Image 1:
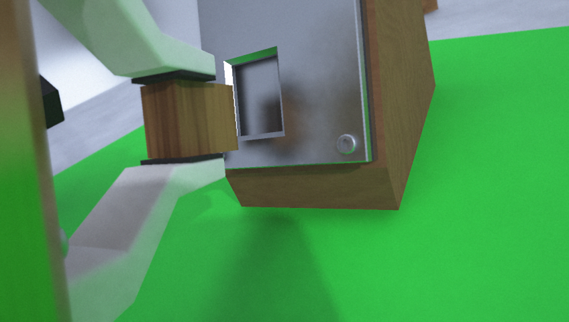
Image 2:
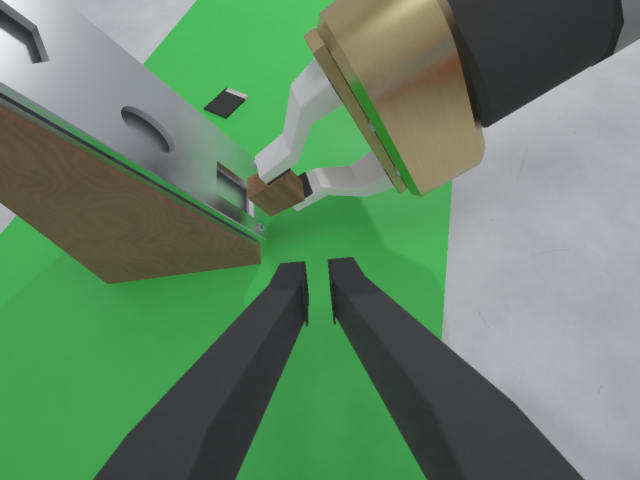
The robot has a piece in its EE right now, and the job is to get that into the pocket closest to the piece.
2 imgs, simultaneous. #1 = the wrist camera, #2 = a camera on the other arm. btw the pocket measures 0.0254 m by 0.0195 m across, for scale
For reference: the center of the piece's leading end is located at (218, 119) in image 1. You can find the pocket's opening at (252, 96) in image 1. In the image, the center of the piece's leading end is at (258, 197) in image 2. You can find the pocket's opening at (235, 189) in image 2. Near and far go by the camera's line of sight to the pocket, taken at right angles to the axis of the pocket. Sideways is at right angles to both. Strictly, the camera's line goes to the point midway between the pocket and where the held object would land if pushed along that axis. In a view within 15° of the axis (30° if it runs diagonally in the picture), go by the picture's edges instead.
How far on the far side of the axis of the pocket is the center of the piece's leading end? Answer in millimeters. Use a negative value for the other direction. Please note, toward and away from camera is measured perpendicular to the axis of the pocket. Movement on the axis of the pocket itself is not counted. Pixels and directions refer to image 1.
5

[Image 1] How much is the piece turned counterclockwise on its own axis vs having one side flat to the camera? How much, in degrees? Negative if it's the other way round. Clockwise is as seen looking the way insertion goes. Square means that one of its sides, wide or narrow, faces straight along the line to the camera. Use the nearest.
4

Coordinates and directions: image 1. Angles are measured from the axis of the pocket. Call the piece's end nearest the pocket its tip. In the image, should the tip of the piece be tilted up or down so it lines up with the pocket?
down

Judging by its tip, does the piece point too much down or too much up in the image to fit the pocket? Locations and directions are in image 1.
up

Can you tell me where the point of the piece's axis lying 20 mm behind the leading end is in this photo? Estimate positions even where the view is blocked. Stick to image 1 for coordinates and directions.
(169, 120)

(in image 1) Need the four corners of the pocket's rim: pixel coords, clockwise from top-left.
(227, 64), (273, 52), (279, 131), (234, 136)

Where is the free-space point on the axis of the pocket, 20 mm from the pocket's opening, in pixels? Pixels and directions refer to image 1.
(210, 91)

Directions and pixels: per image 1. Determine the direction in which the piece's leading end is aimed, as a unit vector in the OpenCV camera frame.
[0.53, -0.11, 0.84]

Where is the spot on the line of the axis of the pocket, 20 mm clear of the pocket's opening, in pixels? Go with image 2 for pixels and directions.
(263, 173)

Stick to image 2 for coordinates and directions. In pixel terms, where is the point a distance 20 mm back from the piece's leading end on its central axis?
(288, 182)

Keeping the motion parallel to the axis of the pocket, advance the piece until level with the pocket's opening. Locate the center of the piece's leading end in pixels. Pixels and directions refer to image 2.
(245, 205)

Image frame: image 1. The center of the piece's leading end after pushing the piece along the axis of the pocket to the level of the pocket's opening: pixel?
(238, 120)
